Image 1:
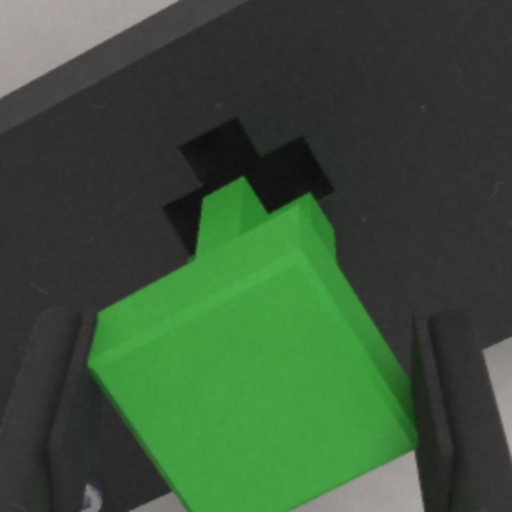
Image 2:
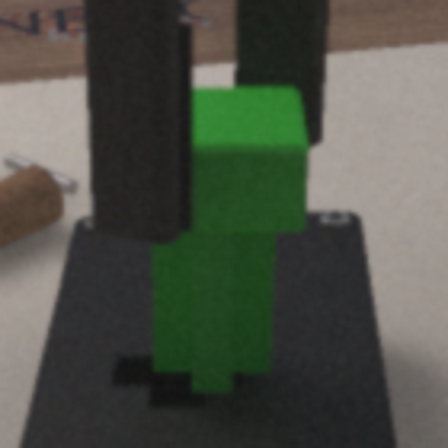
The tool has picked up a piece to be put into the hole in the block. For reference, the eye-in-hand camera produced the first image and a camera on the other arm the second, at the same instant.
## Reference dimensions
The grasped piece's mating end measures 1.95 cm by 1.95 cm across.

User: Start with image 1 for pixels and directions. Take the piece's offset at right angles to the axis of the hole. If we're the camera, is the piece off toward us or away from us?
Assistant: away from us

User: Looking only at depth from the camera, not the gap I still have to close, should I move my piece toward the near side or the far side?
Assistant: Toward the near side.

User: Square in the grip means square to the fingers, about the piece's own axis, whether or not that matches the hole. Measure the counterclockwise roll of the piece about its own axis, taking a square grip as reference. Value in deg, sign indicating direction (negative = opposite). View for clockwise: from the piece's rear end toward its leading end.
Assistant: +31

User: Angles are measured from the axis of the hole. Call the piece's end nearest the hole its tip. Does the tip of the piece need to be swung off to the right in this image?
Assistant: Yes.

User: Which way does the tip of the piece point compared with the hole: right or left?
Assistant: Left
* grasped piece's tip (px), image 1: [260, 244]
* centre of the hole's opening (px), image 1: [247, 201]
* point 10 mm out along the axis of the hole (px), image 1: [241, 229]
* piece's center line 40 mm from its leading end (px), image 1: [255, 387]
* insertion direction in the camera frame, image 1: [0.10, -0.31, 0.95]
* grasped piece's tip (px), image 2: [212, 362]
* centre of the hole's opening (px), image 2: [179, 369]
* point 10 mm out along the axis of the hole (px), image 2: [177, 320]
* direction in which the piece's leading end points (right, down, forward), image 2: [0.02, 0.88, 0.48]
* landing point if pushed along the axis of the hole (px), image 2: [212, 372]
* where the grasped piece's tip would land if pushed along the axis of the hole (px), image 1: [261, 238]

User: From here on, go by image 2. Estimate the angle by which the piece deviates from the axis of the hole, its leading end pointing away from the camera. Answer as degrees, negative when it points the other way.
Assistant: -3
